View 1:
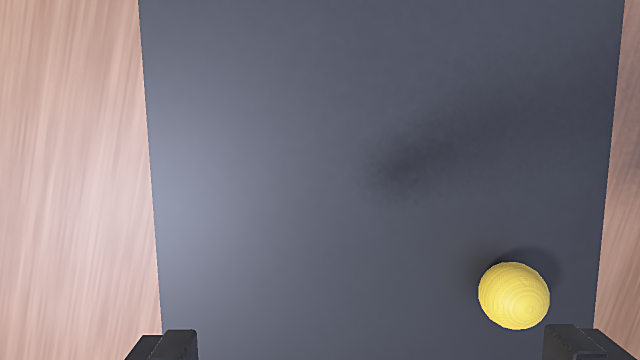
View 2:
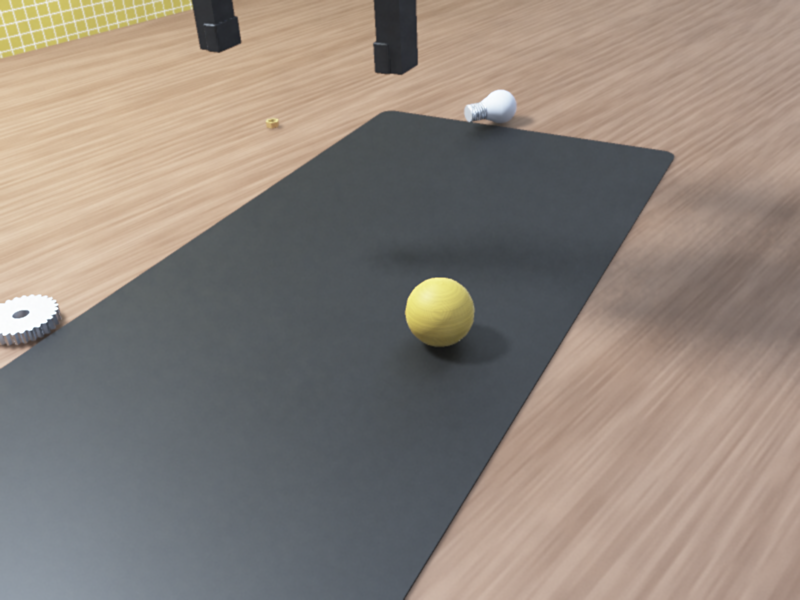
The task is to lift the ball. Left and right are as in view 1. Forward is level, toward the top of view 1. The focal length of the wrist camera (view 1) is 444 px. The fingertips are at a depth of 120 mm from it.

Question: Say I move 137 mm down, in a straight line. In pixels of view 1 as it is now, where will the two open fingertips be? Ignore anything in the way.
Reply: (259, 226) and (420, 224)

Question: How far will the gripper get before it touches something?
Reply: About 128 mm

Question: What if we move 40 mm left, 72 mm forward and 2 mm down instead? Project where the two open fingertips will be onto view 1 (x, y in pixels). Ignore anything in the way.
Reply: (28, 90) and (402, 88)
